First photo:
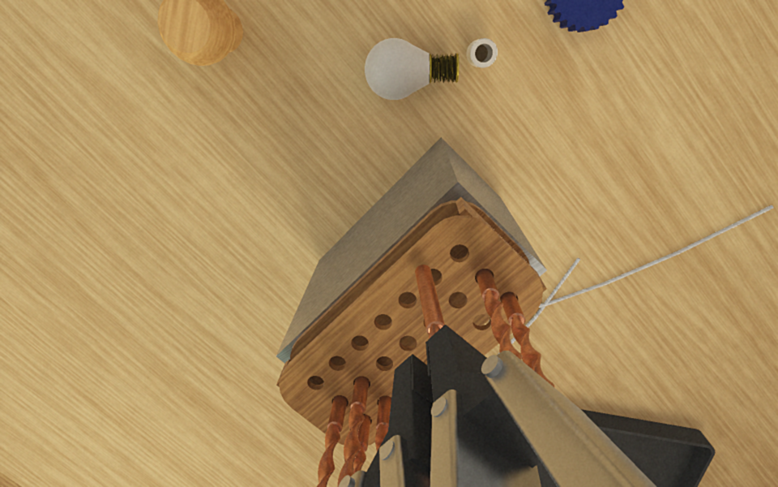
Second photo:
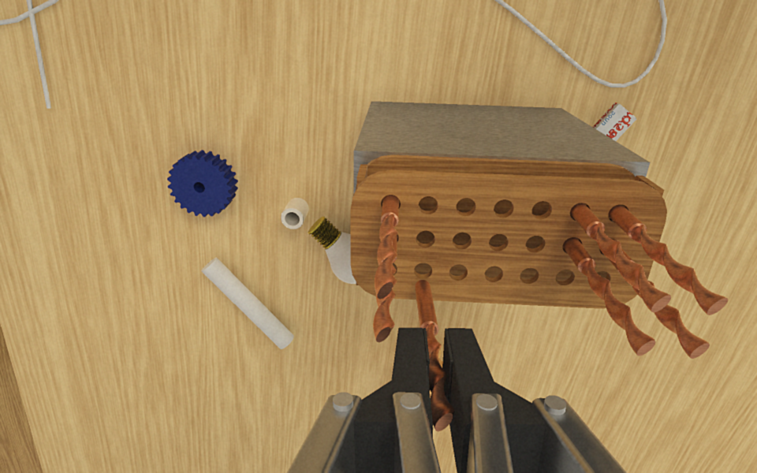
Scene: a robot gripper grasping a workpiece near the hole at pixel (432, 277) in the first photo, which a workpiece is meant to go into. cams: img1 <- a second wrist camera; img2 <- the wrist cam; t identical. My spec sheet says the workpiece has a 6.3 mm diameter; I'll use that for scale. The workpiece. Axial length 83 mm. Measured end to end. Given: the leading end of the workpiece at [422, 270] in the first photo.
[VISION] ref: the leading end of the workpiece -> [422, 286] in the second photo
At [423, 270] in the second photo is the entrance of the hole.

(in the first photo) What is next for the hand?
Tilt the workpiece's tail end 5° to the left and 7° nearer to the camera, pivoting on its leading end. Shift the workpiece 3.8 mm to the right and 4.3 mm further from the camera. Then guide it straight in.
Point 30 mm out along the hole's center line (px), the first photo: [436, 314]
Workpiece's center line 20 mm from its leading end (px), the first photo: [429, 299]
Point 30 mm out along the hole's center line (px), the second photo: [426, 313]
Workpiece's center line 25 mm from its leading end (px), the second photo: [426, 313]
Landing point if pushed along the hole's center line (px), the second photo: [422, 283]
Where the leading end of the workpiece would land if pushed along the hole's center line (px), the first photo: [422, 268]
